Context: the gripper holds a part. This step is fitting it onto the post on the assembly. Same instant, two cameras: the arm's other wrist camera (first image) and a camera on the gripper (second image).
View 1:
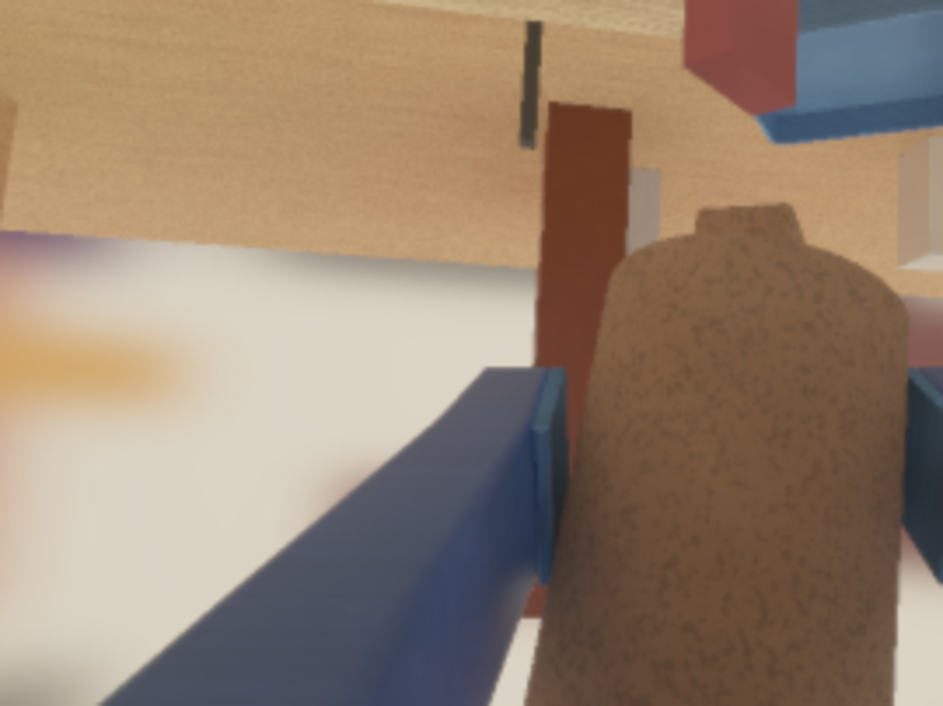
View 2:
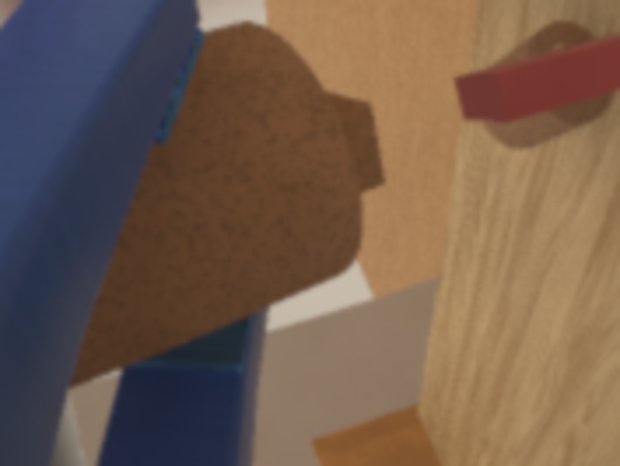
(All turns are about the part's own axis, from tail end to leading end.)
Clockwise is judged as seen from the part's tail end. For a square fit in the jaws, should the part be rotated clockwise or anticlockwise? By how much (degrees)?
22° clockwise
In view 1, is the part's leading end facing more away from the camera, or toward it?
away
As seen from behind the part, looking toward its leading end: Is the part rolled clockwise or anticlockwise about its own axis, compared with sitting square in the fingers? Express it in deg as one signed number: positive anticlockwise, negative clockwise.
22
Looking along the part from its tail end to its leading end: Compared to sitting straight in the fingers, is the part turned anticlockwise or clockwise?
anticlockwise
